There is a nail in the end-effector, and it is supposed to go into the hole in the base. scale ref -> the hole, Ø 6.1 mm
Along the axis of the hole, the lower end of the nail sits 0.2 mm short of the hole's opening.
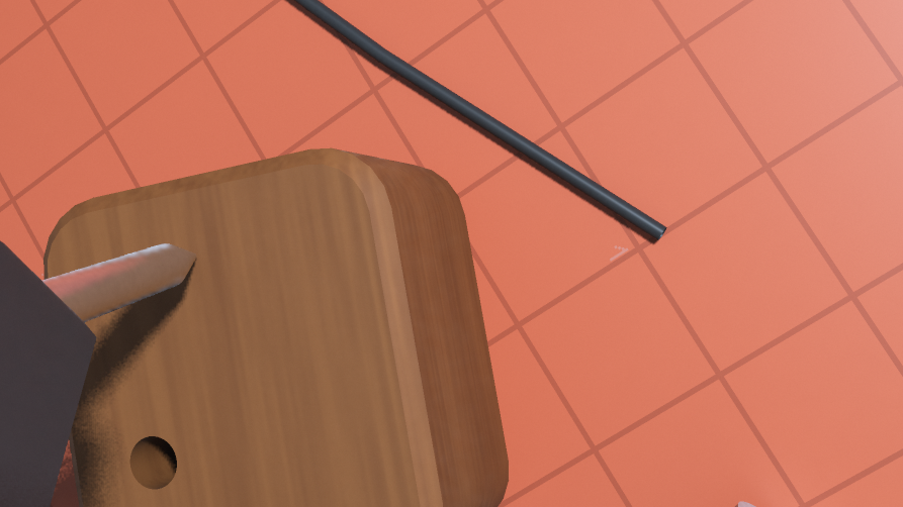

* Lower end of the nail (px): [193, 256]
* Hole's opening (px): [153, 462]
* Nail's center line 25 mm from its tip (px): [85, 294]
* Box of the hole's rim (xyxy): [130, 436, 176, 489]
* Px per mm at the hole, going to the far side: 7.7
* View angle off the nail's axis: 24.8°
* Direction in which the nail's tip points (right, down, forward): [0.18, -0.13, 0.97]
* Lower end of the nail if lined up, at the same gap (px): [152, 463]
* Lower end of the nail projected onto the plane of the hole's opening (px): [194, 256]
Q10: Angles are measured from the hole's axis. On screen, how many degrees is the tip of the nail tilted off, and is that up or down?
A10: 8.6°, up
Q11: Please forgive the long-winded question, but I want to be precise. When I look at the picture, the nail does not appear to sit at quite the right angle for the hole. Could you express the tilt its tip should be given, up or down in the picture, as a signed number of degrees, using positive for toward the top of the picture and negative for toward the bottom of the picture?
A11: -8.6°
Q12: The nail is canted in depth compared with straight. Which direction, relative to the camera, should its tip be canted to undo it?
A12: Toward the camera
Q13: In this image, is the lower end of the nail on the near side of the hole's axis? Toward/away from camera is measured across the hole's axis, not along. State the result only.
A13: Yes
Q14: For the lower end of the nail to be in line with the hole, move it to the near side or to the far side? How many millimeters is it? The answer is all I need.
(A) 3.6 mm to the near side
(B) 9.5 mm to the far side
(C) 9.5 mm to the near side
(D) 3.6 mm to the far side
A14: B
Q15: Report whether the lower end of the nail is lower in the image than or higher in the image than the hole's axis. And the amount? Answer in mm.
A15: Higher, 22.4 mm
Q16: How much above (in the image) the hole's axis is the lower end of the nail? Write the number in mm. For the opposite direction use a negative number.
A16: 22.4
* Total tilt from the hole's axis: 9.5°
